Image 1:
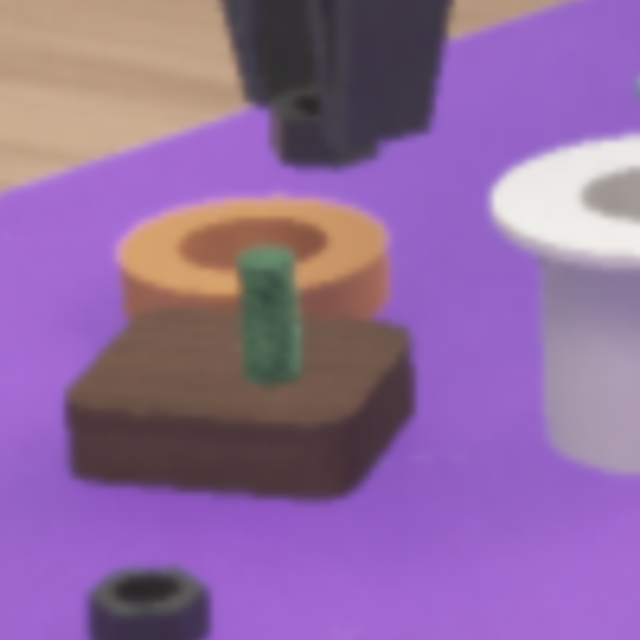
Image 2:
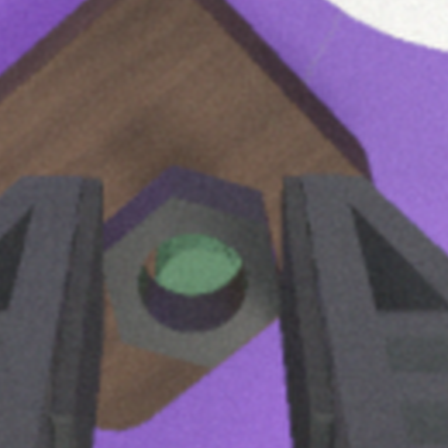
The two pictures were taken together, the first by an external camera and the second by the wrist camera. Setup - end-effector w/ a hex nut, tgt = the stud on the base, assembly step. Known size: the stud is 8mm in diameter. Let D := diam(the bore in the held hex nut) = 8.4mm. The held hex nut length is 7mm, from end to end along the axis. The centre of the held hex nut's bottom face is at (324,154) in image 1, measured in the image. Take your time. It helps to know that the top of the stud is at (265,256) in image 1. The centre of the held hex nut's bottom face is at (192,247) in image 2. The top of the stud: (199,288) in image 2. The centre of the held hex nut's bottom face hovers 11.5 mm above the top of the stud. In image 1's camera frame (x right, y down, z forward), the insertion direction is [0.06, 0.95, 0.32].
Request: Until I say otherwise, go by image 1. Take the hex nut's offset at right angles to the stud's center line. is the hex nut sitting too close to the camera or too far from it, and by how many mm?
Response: too far from the camera, 5.2 mm
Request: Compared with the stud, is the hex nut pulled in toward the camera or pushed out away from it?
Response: Pushed out
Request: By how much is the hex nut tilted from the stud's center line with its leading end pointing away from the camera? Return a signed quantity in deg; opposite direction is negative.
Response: -1
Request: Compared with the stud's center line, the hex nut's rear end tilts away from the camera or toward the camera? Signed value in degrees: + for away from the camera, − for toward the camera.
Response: +1
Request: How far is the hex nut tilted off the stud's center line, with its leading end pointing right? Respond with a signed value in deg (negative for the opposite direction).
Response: -2
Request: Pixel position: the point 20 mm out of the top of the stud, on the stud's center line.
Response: (256,109)
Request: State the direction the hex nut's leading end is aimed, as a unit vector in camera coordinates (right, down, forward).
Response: [0.03, 0.95, 0.31]
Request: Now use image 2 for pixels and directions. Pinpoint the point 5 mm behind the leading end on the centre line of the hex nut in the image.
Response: (192,274)
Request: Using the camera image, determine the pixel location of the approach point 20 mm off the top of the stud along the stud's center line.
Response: (200,409)
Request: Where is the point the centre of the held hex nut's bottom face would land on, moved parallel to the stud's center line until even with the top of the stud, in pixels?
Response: (192,187)
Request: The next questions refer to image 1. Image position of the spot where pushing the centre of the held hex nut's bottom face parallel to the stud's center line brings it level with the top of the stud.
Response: (329,237)
